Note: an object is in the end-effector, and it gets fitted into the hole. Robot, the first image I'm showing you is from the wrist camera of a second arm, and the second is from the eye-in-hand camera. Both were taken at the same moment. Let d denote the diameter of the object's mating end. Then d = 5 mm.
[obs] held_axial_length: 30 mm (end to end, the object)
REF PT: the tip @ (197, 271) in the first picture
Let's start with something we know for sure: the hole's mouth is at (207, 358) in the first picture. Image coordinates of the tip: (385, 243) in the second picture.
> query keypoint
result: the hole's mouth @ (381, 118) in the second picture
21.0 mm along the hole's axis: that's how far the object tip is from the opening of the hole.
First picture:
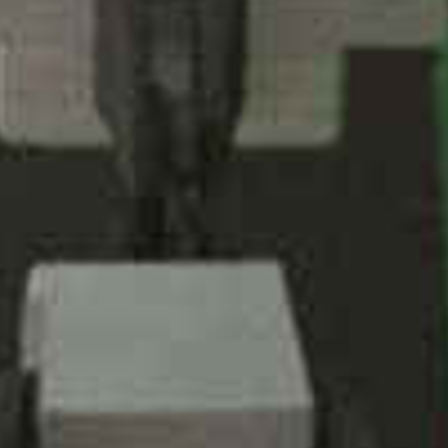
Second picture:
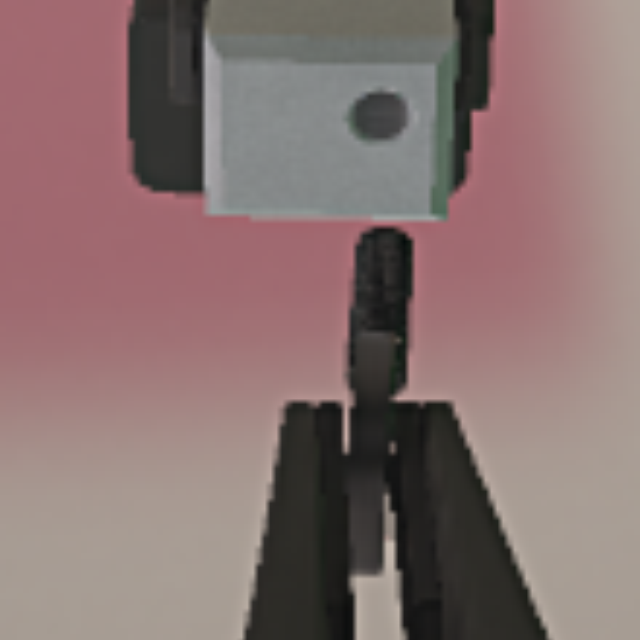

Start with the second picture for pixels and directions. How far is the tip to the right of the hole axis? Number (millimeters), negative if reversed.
0.2
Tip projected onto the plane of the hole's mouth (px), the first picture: (209, 358)
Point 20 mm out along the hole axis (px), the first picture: (197, 275)
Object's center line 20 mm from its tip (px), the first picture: (181, 174)
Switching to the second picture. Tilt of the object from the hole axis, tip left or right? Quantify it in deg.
3° right
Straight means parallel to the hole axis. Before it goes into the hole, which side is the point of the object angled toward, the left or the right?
It's angled toward the right.
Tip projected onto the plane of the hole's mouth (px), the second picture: (383, 118)
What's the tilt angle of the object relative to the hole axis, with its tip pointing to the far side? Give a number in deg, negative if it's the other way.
-13
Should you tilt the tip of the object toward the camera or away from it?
away
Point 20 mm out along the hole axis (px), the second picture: (383, 236)
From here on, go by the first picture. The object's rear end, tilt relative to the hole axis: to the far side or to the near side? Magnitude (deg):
14° to the near side
